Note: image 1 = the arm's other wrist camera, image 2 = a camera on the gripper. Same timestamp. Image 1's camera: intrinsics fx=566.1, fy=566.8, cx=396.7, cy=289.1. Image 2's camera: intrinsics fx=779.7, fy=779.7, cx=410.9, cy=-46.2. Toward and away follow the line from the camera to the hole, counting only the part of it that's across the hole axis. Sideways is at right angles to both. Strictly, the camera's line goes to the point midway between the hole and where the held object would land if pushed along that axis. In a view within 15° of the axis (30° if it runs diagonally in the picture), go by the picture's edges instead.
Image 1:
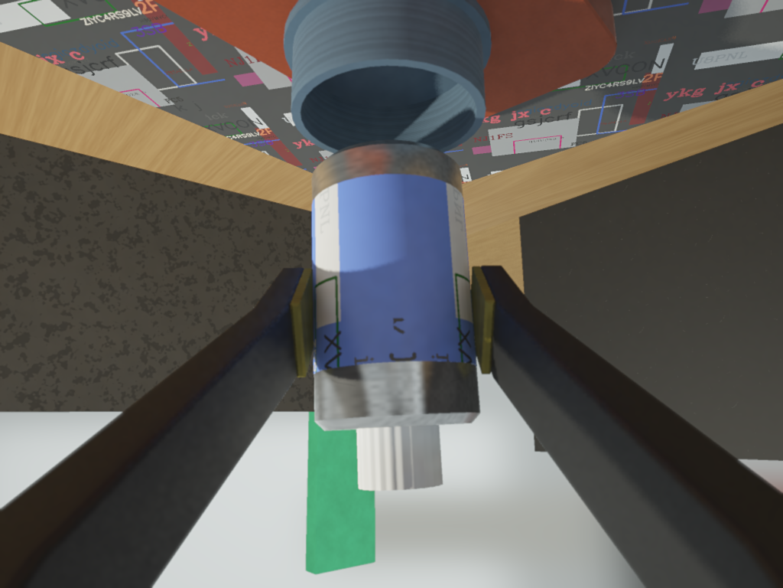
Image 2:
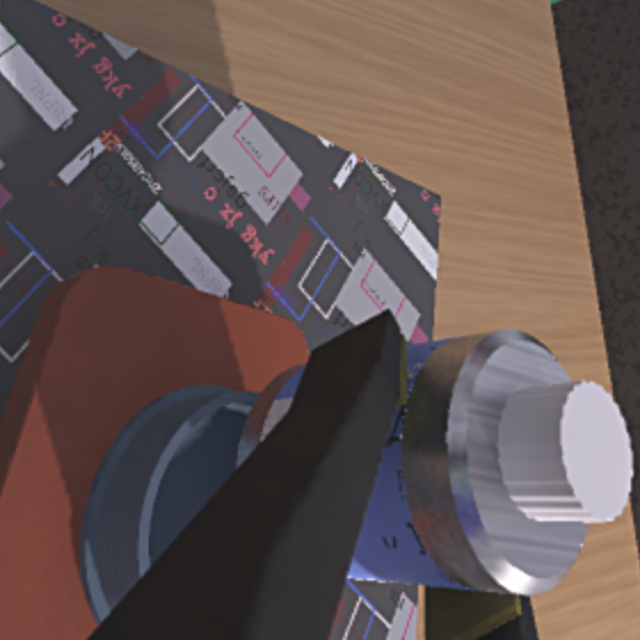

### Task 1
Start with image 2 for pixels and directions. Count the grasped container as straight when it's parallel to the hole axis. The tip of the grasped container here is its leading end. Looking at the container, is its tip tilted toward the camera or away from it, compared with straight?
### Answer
away
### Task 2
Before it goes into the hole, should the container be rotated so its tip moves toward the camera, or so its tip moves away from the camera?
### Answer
It should be rotated so its tip moves toward the camera.
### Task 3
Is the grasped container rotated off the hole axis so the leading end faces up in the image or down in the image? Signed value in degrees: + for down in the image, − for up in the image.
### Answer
+1
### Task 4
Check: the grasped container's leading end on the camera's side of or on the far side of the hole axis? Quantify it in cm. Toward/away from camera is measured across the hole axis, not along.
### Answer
1.04 cm to the far side
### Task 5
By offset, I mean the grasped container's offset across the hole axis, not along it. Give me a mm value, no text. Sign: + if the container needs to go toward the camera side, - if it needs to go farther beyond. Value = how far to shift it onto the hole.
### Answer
10.4
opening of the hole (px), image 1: (388, 119)
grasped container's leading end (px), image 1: (386, 172)
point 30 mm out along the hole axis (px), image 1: (390, 250)
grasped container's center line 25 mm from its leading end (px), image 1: (391, 272)
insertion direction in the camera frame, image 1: [-0.01, -0.97, 0.23]
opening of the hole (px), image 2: (239, 515)
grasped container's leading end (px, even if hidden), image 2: (305, 461)
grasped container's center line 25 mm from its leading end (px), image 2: (388, 457)
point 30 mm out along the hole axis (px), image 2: (341, 520)
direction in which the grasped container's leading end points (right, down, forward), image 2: [-0.69, 0.41, 0.60]
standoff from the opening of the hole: 0.63 cm
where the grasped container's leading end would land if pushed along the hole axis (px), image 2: (286, 461)
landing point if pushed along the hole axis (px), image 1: (386, 148)
